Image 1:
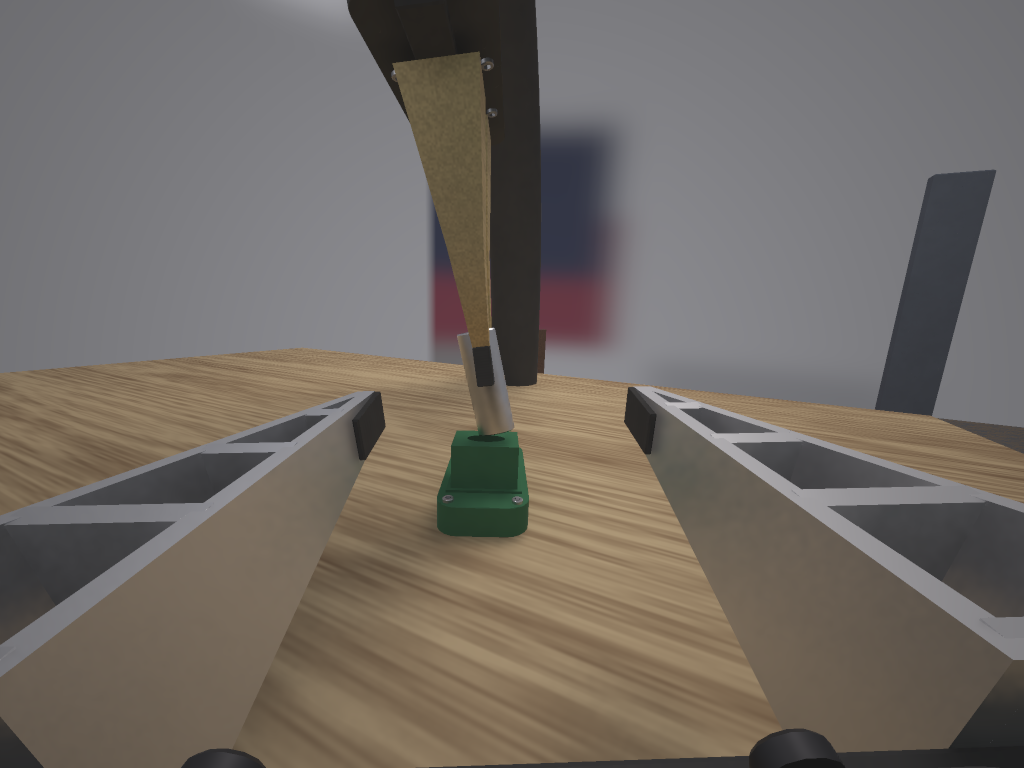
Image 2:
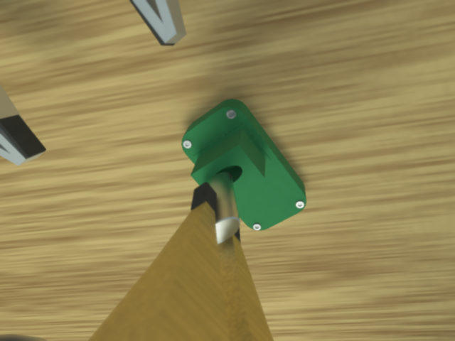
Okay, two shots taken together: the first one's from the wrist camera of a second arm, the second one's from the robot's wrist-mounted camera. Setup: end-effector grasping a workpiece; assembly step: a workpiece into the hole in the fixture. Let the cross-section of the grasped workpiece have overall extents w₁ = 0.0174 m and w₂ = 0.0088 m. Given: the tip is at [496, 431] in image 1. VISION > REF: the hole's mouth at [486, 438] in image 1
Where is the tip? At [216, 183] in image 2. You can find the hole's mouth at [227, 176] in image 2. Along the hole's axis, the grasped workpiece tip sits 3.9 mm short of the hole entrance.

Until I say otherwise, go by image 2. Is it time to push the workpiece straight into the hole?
Not yet. Tilt the workpiece's rear end 8 deg to the left and 10 deg further from the camera, pivoting on its tip. Move the workpiece 4.2 mm to the right and 3.1 mm nearer to the camera. Then slide it straight in.
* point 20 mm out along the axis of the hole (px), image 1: [487, 397]
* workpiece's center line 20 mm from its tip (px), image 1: [488, 391]
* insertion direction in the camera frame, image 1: [-0.04, 0.98, 0.19]
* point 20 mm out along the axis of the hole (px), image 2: [221, 198]
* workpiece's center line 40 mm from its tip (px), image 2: [219, 222]
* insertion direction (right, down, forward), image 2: [0.12, -0.48, 0.87]
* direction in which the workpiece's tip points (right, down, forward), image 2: [-0.06, -0.35, 0.93]
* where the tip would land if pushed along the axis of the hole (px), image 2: [217, 179]
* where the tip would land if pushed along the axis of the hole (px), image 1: [496, 439]
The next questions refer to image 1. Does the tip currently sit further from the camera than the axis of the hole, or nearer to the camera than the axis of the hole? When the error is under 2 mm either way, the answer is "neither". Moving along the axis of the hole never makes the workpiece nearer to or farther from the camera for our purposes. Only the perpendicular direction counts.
neither
